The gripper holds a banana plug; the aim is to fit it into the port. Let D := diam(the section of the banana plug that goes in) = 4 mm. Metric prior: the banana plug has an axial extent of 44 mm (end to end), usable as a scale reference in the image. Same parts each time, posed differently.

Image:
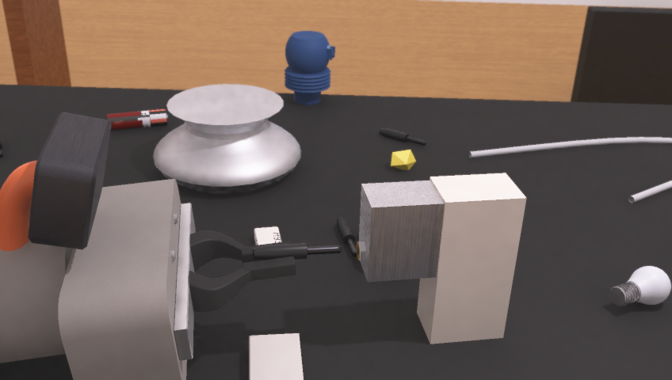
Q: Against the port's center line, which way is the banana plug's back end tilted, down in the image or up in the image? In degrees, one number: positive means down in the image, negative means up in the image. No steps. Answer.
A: -1

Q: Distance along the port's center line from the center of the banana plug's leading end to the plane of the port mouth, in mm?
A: 8.6 mm

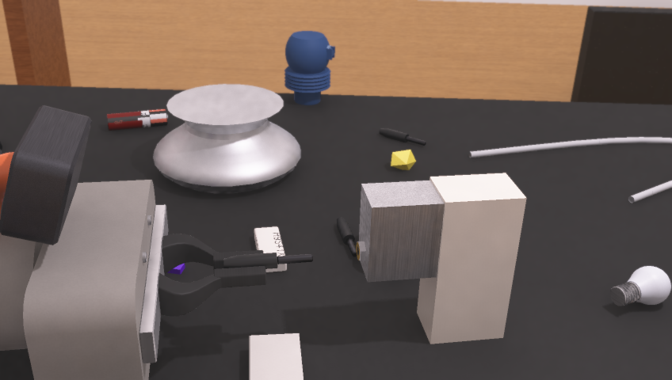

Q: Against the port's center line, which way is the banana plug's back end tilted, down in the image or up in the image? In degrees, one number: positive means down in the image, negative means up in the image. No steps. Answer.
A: 0

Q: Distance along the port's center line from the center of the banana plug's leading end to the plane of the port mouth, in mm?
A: 23.0 mm

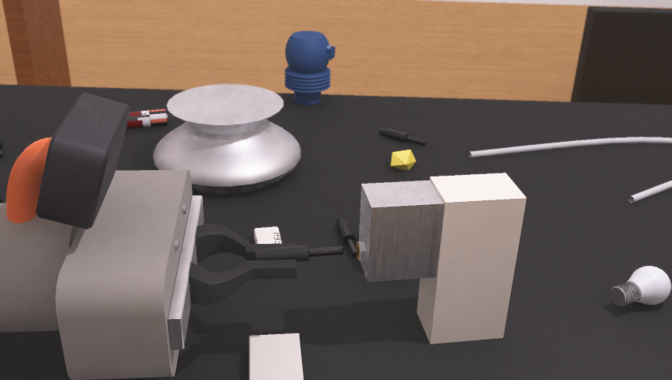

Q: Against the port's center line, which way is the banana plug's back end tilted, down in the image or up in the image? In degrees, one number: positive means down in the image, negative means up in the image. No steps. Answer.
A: 1

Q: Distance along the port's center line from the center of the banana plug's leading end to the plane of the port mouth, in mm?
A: 7.5 mm

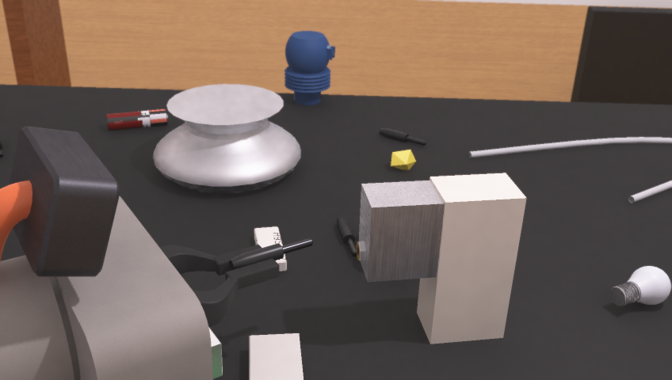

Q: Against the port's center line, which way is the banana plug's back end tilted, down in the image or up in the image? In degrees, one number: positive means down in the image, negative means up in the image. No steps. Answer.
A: 12

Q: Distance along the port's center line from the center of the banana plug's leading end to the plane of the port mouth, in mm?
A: 23.0 mm

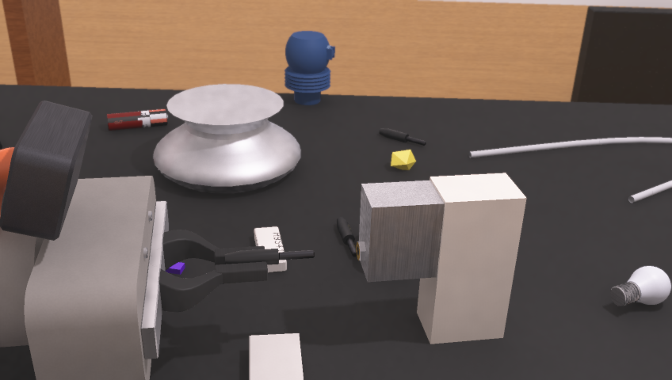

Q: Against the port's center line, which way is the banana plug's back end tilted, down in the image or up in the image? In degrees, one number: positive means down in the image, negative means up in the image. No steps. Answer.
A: 0

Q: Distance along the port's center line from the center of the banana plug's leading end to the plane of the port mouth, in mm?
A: 22.3 mm

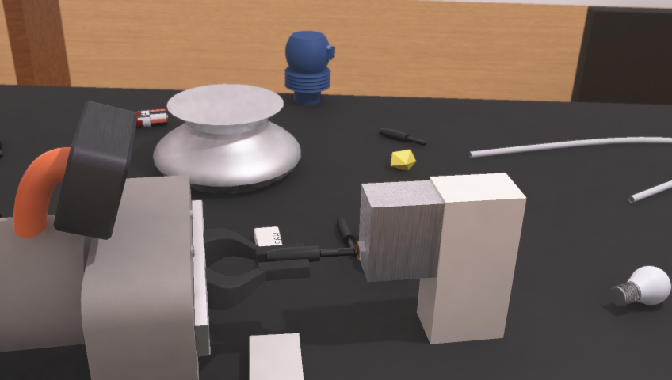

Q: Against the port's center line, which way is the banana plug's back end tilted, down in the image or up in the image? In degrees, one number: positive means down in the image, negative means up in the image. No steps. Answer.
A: 0

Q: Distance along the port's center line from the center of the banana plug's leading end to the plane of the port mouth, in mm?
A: 1.8 mm

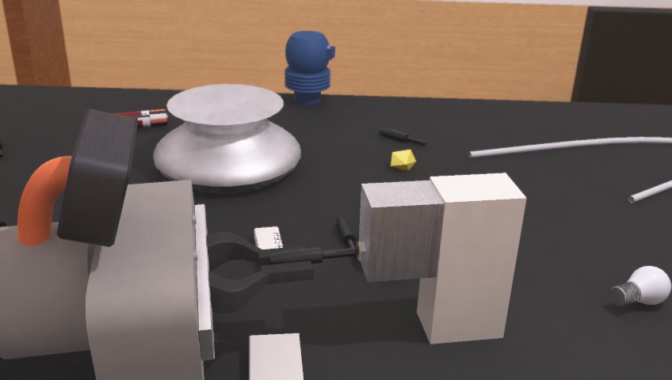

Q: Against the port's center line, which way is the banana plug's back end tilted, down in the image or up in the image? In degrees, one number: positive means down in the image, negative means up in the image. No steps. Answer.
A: 2

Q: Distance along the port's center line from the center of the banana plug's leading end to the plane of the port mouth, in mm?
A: 0.5 mm

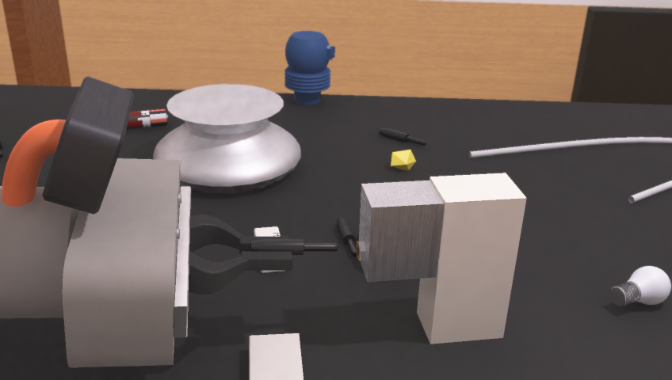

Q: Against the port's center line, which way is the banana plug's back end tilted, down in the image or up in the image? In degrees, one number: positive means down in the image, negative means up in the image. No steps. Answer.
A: -4

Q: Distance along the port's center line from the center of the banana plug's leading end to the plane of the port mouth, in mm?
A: 9.5 mm
